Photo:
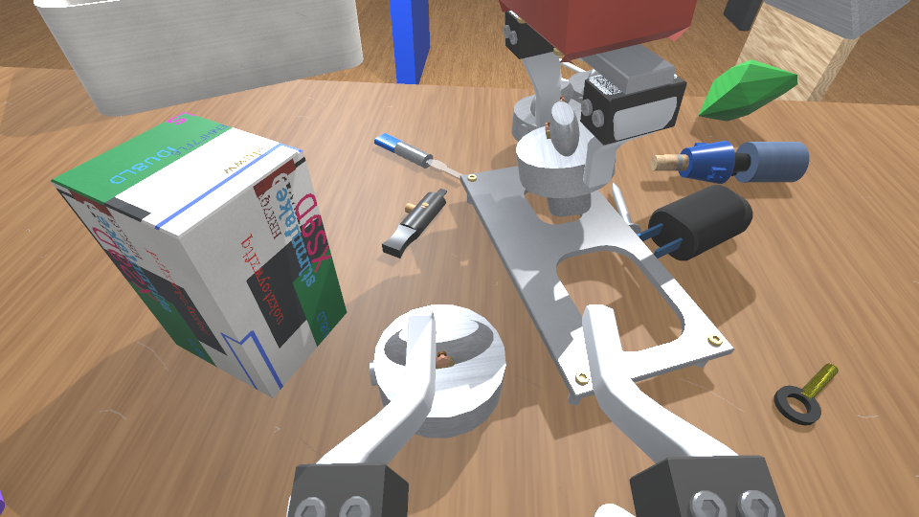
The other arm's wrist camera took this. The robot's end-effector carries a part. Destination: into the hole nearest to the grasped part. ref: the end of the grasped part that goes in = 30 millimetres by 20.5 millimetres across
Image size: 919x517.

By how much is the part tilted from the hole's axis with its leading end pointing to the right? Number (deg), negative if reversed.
13.2
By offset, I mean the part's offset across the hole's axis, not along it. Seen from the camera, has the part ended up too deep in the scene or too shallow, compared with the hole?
Too shallow
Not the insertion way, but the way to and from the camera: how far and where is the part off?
6.5 mm too close to the camera
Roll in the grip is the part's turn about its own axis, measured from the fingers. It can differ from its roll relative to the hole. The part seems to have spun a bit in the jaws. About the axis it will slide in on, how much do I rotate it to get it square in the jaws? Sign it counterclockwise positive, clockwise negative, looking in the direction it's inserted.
18.7°
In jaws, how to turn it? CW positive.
-18.7°
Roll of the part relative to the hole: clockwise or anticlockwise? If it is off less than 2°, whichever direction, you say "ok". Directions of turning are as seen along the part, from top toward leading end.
clockwise
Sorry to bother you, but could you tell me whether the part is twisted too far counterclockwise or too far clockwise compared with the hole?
Clockwise
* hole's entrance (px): x=552, y=202
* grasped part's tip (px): x=567, y=199
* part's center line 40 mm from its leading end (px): x=563, y=126
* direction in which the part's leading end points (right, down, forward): [0.20, 0.75, 0.63]
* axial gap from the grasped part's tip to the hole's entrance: 8.6 mm
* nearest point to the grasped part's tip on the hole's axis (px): x=555, y=189
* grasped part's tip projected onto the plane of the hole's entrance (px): x=564, y=212
